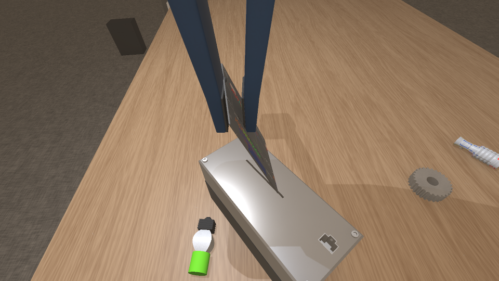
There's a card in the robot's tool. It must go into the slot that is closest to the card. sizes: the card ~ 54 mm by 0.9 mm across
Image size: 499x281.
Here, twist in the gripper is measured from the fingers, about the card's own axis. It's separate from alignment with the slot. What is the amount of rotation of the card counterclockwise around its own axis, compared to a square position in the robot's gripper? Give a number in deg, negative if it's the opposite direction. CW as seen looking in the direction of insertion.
+10
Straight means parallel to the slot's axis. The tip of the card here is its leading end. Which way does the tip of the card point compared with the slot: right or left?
Right
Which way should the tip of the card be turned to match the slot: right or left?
Left
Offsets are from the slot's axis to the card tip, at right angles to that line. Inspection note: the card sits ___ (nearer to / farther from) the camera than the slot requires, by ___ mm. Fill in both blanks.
Nearer to, 6 mm
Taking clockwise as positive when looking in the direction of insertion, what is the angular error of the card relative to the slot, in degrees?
30°
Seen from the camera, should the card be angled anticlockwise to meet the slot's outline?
Yes
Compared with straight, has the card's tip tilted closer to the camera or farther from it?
Farther from the camera.
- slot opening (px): (263, 177)
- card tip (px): (270, 164)
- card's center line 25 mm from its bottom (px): (260, 148)
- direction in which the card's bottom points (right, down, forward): [0.36, 0.56, 0.75]
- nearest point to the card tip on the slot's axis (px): (263, 157)
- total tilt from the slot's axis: 19 degrees
